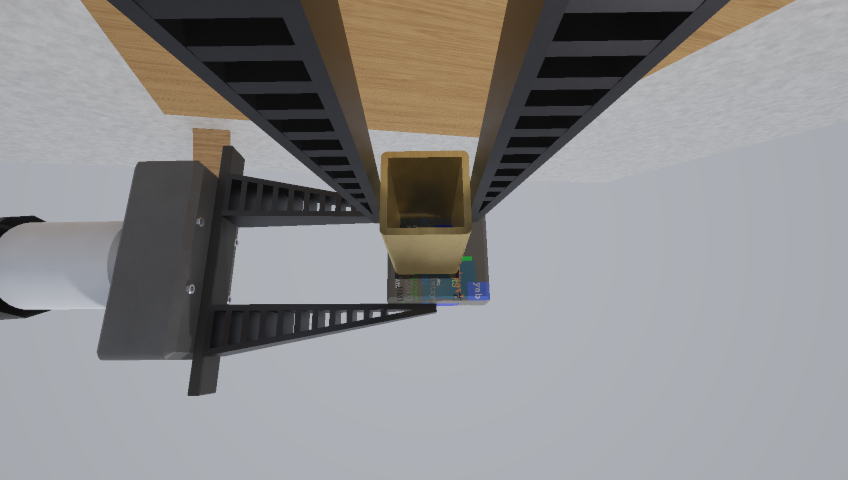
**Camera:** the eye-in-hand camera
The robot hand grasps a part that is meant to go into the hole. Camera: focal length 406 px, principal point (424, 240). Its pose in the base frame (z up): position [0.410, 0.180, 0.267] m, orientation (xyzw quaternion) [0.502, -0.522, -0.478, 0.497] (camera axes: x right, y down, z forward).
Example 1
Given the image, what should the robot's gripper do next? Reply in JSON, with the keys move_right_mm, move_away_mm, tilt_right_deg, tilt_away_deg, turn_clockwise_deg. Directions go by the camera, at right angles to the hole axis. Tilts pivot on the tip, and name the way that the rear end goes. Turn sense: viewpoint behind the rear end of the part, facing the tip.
{"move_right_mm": 0.2, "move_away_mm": 0.0, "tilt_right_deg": 0, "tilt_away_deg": 0, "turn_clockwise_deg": 0}

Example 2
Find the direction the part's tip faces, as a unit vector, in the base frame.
[-0.97, 0.00, 0.23]

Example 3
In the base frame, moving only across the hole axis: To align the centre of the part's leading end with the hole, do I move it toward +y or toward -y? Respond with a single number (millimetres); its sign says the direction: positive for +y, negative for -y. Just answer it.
0

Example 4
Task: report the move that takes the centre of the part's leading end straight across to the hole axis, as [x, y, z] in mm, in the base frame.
[0.0, -0.2, 0.0]

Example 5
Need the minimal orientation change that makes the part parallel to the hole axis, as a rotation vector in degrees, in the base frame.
[0, 0, 0]
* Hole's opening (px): (426, 247)
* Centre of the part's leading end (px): (426, 243)
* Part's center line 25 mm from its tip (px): (425, 227)
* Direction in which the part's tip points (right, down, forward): [0.01, 0.28, 0.96]
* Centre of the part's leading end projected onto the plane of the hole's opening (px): (426, 247)
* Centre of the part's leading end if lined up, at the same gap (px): (426, 243)
